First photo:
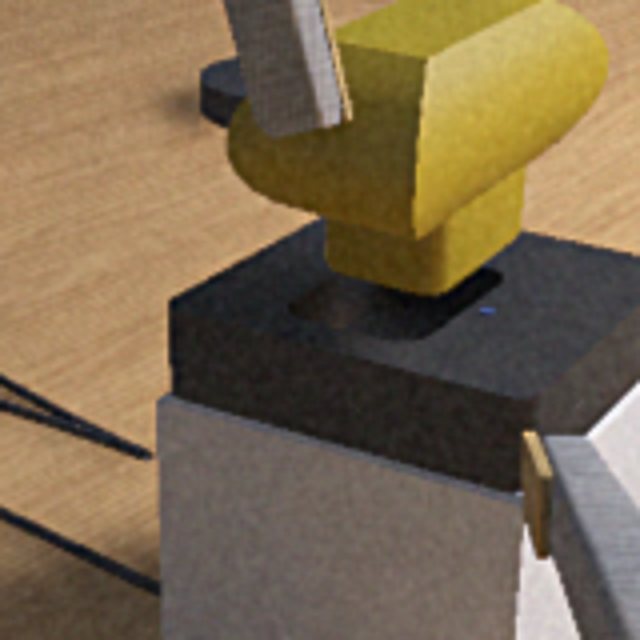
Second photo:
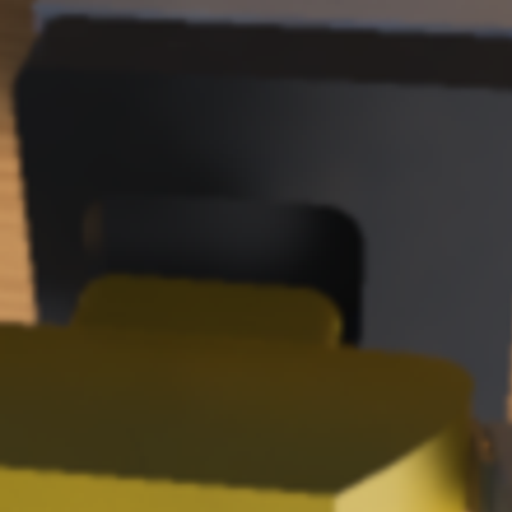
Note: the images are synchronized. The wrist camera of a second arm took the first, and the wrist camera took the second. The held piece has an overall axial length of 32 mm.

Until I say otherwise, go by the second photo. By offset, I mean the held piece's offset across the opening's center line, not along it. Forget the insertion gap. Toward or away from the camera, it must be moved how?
Toward the camera
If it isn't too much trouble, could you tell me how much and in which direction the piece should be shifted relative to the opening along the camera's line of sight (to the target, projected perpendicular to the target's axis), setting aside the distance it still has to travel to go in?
3.9 mm toward the camera
